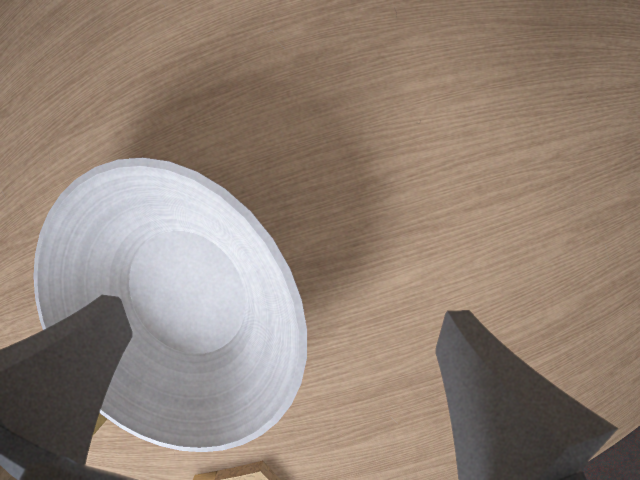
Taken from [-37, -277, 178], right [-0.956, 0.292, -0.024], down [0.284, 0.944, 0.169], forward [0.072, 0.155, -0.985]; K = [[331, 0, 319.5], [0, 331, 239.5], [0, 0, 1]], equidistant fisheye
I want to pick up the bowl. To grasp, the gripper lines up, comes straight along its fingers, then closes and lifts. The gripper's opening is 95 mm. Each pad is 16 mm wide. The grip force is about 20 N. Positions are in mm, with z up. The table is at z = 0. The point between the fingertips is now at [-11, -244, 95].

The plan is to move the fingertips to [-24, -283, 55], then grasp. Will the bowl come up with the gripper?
No.
